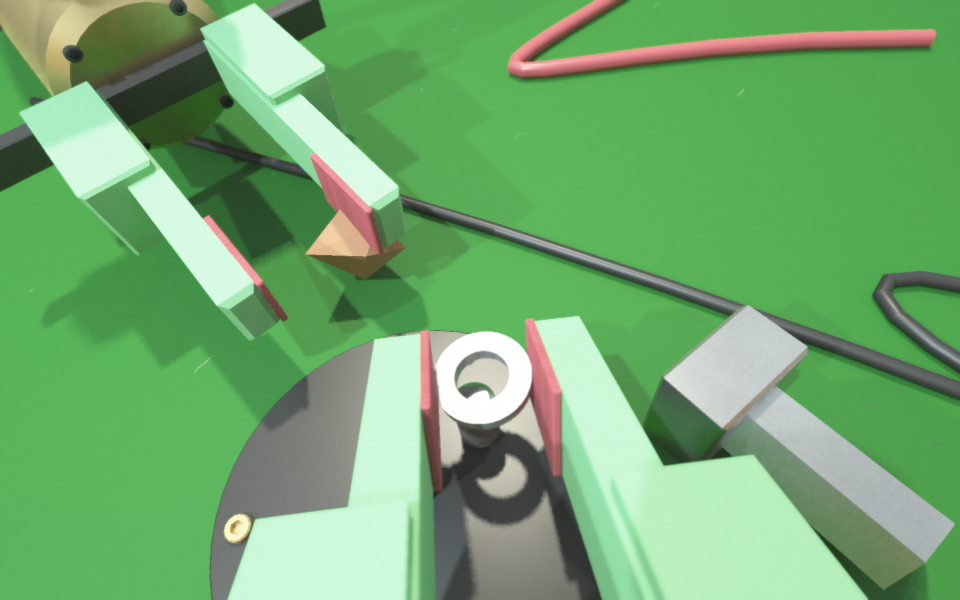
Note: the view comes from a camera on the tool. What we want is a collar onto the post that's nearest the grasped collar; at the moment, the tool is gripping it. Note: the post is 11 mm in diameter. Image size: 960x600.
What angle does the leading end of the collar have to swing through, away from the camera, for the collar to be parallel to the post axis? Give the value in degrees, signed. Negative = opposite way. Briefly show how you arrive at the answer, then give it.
Leading end at (484, 383)
10 mm back along its center line: (476, 363)
If it were straight, that would be at (480, 362)
The difference has a component of 0.7 px nearer to the camera
At about 4.06 px/mm, that's 0.7 / 4.06 = 0.2 mm
Its rear end leans asin(0.2 / 10) = 1° that way, so its leading end points further from the camera
=> -1
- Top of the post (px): (473, 399)
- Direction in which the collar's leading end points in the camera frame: [0.17, 0.55, 0.82]
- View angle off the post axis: 26°
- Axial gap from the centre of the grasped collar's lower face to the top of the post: 7.3 mm
